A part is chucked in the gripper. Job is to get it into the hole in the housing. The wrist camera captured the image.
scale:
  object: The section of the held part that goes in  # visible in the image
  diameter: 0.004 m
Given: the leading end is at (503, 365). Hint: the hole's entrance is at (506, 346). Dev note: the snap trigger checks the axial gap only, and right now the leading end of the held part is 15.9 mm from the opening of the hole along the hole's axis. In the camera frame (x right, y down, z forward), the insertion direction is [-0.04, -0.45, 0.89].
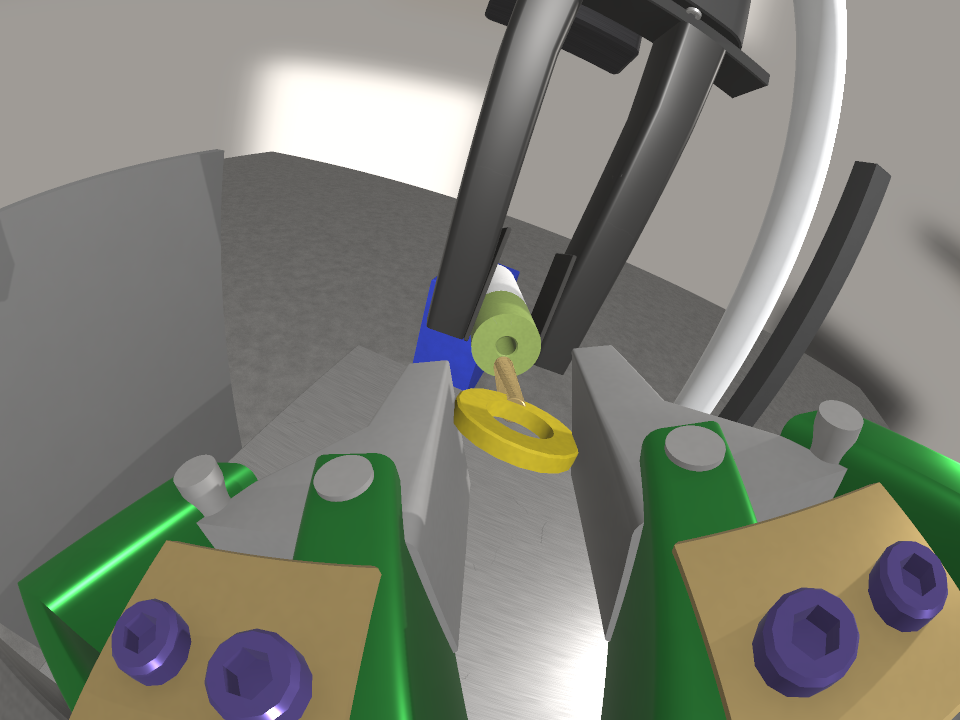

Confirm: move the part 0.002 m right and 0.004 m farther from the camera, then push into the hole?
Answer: No. Swing the part's rear end 12.5° farther from the camera, pivoting on its leading end. Then make that move, and guide it straight in.
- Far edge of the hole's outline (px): (508, 355)
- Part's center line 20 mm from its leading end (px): (510, 399)
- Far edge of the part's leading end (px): (505, 374)
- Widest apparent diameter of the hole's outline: 20 px
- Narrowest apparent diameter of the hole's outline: 18 px
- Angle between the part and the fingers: 12.5°
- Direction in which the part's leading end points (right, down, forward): [0.00, -0.25, 0.97]
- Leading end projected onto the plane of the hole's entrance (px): (497, 334)
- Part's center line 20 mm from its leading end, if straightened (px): (514, 423)
